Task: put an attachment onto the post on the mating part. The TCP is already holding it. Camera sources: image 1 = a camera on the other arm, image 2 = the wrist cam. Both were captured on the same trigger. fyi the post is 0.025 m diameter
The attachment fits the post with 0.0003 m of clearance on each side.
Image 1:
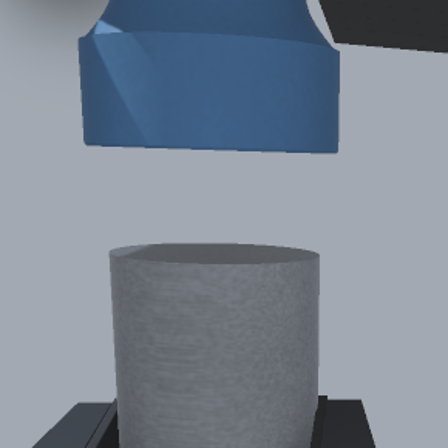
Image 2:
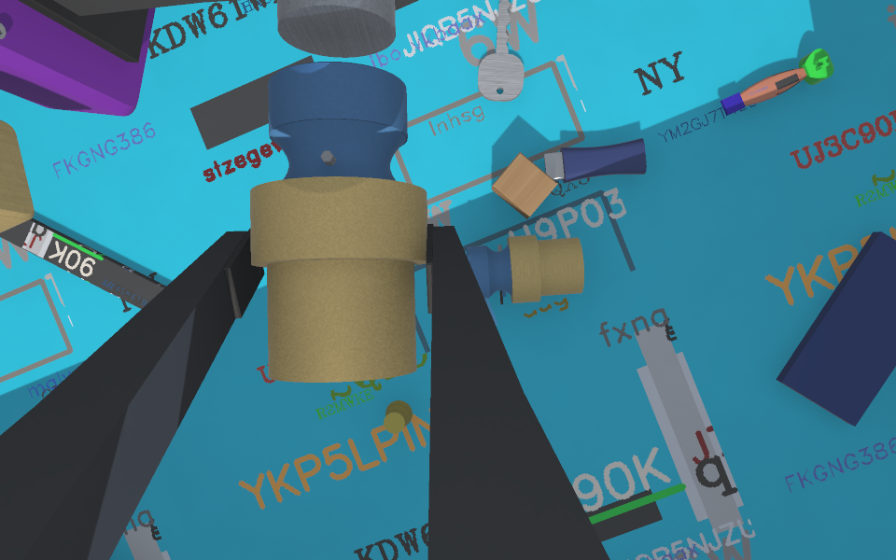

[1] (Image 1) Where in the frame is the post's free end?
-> [216, 252]
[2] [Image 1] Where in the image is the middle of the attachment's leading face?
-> [214, 149]
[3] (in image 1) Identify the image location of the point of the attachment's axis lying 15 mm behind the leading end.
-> [211, 10]
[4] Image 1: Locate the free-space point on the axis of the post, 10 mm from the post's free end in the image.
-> [214, 166]
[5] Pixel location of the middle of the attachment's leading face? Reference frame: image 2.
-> [338, 88]
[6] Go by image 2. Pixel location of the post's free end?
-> [337, 33]
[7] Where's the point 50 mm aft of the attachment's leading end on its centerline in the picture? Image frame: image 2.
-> [343, 320]
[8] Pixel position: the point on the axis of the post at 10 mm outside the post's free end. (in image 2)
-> [338, 79]
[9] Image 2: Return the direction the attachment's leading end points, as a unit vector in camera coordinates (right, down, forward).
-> [-0.02, -1.00, 0.03]
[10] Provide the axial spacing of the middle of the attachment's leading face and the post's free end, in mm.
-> 11.8 mm
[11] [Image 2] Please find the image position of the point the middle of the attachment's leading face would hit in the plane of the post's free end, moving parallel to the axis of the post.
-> [337, 33]
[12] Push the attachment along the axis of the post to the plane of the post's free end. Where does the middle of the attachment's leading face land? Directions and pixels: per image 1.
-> [216, 252]
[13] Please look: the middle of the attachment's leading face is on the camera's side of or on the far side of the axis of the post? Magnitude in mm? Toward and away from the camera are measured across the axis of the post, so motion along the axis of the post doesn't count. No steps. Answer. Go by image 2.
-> 0.0 mm
